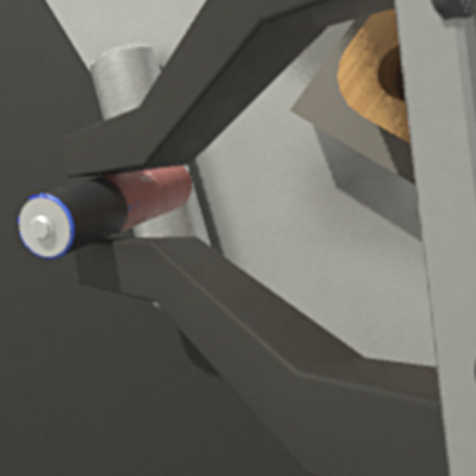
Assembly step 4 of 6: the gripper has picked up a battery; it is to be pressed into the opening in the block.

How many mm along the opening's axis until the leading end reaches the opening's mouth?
Hard to tell when looking along the axis: roughly 12 to 30 mm. A look from the side would help.
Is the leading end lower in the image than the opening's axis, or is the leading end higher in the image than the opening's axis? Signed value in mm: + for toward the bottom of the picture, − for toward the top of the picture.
21.0
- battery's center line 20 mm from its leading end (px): (118, 201)
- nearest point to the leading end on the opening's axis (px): (393, 61)
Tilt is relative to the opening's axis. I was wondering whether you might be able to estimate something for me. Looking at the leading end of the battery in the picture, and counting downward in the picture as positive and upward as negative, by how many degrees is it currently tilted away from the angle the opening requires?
-8°
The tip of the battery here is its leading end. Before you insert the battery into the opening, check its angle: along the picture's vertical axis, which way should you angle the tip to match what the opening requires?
Down
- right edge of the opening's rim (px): (447, 69)
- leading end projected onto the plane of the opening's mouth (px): (200, 183)
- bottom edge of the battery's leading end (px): (169, 209)
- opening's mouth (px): (411, 71)
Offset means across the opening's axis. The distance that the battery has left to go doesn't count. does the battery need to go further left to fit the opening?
no
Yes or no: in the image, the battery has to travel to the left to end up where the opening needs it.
No
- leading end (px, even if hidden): (167, 184)
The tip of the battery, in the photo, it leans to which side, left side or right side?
right
